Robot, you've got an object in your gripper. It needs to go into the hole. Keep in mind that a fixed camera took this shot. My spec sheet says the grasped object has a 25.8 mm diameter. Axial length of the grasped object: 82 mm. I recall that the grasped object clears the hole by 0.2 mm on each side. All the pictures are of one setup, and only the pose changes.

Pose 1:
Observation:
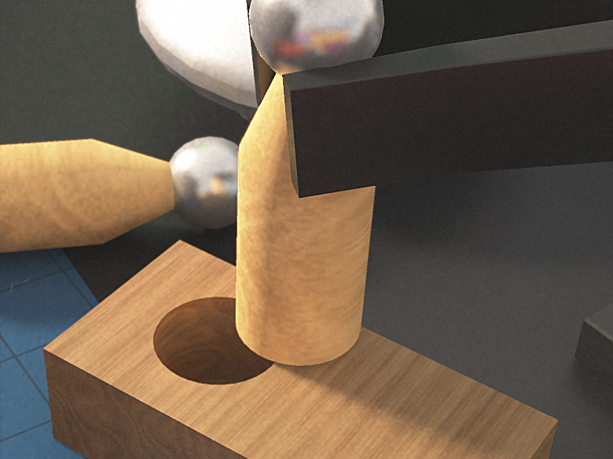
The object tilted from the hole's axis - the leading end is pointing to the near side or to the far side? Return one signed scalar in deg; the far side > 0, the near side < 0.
0
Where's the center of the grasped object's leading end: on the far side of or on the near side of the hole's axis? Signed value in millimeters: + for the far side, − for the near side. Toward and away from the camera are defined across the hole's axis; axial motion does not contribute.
5.2
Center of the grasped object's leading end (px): (298, 323)
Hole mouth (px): (218, 339)
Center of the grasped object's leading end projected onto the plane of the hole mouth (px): (298, 324)
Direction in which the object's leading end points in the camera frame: [-0.08, 0.76, 0.64]
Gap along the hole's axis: 0.2 mm

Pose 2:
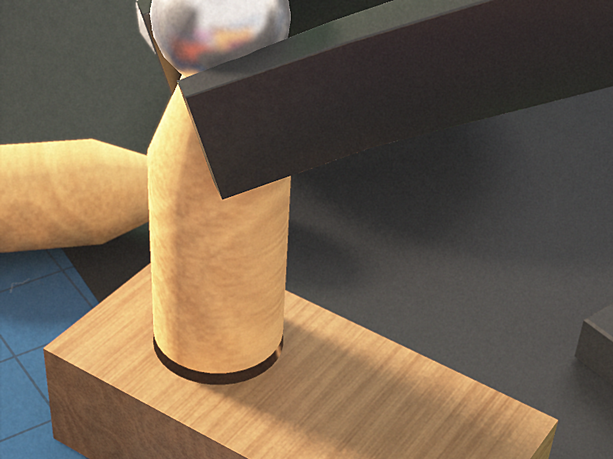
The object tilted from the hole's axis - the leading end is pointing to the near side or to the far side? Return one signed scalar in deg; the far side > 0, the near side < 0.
0
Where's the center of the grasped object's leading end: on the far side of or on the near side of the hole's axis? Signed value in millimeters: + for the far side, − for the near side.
0.0
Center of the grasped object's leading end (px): (218, 330)
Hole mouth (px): (218, 339)
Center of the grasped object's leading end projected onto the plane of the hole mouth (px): (218, 339)
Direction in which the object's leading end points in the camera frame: [-0.08, 0.76, 0.64]
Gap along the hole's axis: 2.5 mm

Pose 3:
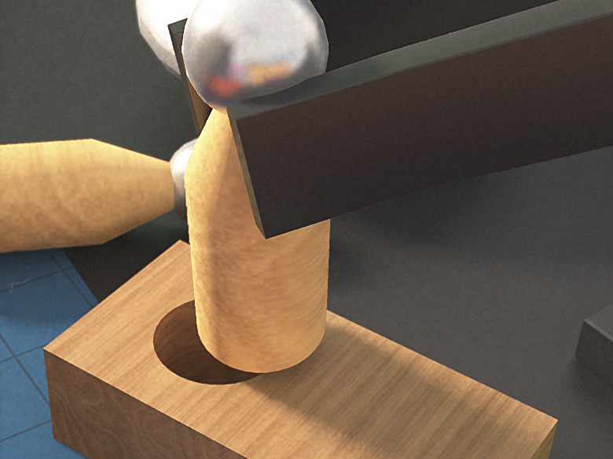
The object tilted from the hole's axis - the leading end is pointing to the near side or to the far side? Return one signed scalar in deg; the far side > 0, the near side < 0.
10
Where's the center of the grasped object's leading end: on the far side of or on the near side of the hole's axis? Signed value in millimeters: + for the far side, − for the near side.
0.3
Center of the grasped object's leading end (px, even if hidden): (261, 321)
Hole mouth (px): (218, 339)
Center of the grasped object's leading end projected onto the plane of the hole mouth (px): (261, 338)
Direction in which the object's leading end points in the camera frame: [-0.05, 0.63, 0.77]
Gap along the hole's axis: 4.7 mm

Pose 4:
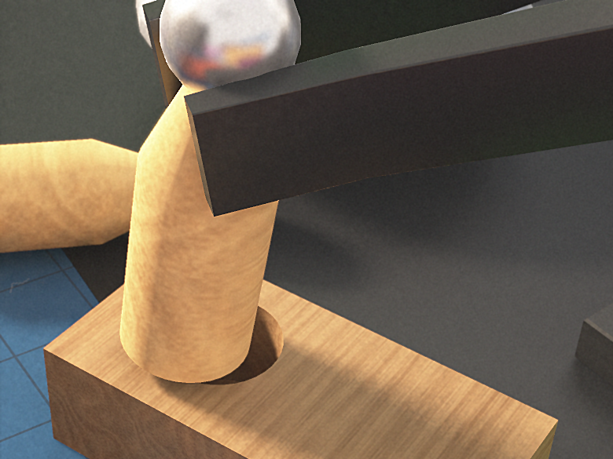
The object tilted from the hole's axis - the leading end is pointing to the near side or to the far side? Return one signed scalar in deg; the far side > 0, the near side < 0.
2
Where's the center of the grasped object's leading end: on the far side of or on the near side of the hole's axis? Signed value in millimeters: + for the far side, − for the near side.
-2.1
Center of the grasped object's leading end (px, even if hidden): (185, 337)
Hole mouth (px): (218, 339)
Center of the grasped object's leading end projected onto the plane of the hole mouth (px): (185, 346)
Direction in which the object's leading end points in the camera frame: [-0.20, 0.73, 0.65]
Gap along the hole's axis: 2.6 mm

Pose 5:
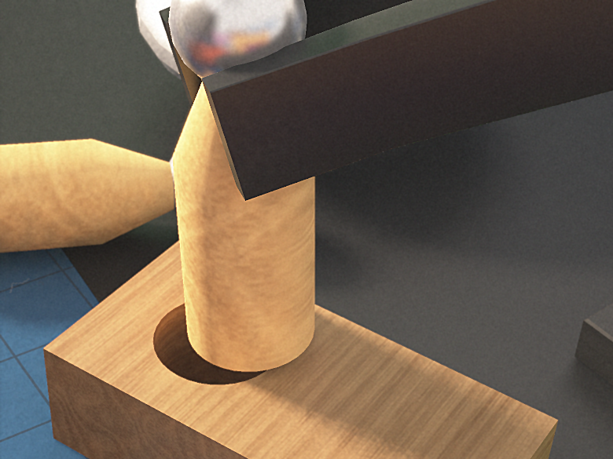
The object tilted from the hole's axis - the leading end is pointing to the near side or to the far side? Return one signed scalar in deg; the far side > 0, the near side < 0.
0
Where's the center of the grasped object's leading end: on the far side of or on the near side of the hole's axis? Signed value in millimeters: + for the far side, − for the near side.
2.3
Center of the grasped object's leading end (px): (251, 329)
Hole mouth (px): (218, 339)
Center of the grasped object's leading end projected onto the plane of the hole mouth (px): (251, 331)
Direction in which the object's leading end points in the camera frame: [-0.03, 0.76, 0.65]
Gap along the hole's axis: 0.8 mm
